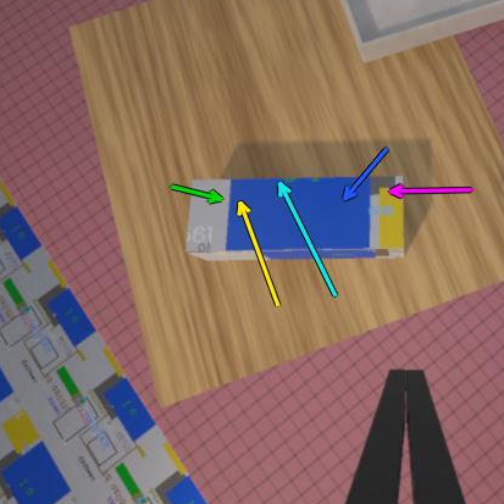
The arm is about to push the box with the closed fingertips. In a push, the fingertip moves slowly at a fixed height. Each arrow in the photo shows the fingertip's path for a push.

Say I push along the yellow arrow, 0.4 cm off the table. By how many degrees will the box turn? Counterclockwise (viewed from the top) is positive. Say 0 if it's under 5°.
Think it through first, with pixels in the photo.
The push goes from (277, 305) to (240, 203).
In the photo, it goes mostly up.
The center of mass is at (301, 219). Projected to the push's height, it's at (304, 223).
The push's line passes left of the center of mass.
Pushing up, left of the center of mass, turns it clockwise.
Answer: -32
